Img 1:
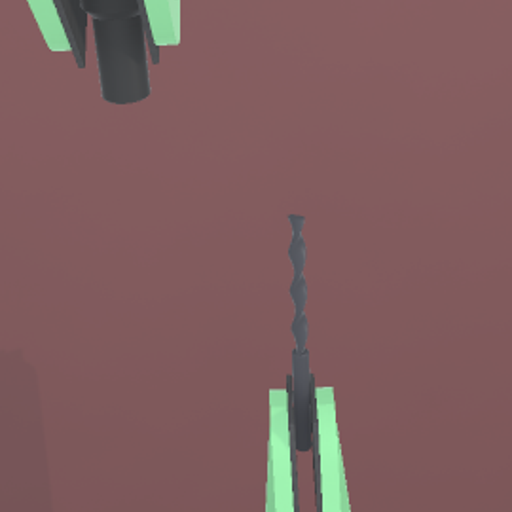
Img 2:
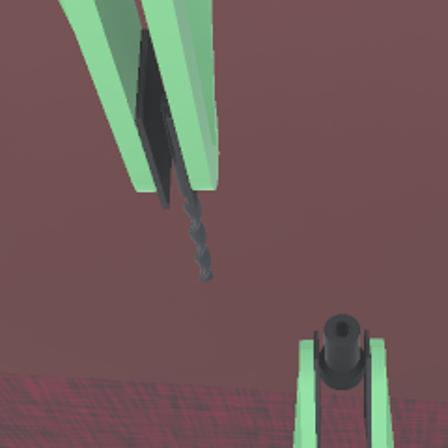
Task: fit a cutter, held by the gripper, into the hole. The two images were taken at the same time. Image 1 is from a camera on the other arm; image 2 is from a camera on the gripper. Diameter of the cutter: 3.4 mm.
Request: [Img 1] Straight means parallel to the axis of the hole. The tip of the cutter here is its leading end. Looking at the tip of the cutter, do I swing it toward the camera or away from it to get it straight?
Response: Away
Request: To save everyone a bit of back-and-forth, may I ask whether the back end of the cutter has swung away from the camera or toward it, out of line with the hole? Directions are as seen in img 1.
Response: Away
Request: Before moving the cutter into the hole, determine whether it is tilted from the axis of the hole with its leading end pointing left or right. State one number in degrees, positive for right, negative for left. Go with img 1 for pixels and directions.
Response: 0
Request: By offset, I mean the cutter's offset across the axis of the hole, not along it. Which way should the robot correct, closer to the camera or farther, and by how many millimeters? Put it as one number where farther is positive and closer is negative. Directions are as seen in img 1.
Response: +2.0 mm
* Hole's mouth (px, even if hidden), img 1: (126, 96)
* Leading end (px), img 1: (296, 217)
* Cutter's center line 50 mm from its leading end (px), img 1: (302, 430)
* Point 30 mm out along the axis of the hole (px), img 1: (144, 248)
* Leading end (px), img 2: (206, 278)
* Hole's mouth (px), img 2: (342, 329)
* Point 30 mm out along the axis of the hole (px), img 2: (342, 262)
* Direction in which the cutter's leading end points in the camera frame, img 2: [0.01, 0.48, 0.88]
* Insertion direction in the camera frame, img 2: [0.02, 0.44, 0.90]
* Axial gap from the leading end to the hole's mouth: 25.0 mm
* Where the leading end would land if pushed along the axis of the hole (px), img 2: (219, 332)
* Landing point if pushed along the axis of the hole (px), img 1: (290, 87)
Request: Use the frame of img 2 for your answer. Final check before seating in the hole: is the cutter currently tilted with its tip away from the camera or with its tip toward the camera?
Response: It is tilted with its tip 2° toward the camera.
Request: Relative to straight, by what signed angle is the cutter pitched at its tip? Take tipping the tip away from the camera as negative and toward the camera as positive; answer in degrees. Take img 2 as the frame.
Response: +2°
